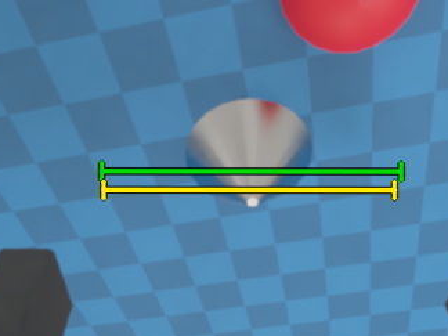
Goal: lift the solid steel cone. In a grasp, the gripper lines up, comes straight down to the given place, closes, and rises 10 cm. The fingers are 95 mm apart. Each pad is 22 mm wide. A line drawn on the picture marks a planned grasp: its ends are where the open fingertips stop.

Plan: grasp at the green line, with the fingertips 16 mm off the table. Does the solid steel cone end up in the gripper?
No.
